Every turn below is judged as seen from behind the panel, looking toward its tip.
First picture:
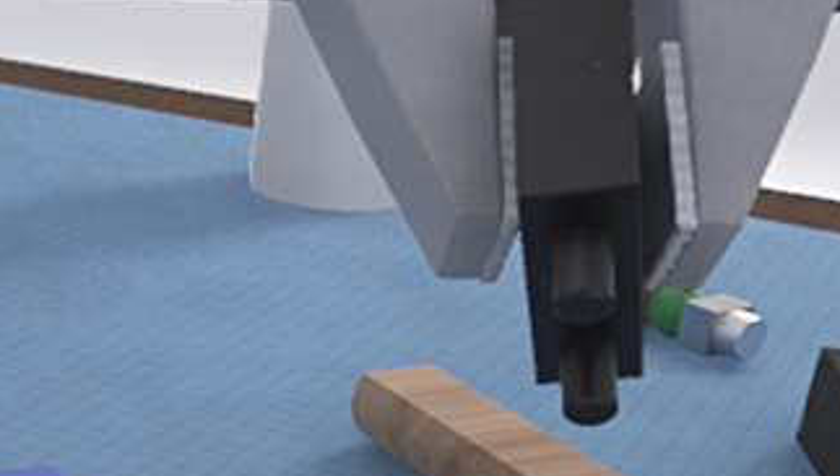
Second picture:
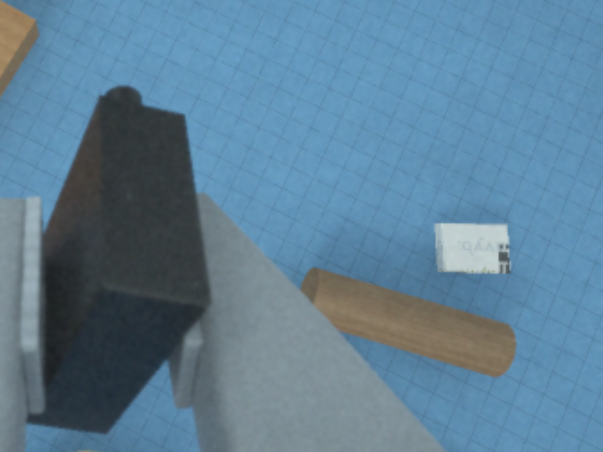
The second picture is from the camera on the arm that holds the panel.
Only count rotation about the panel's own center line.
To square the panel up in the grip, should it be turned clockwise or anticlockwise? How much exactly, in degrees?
16.7° anticlockwise
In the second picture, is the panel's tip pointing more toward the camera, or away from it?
Away
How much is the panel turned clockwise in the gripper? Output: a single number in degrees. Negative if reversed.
+16.7
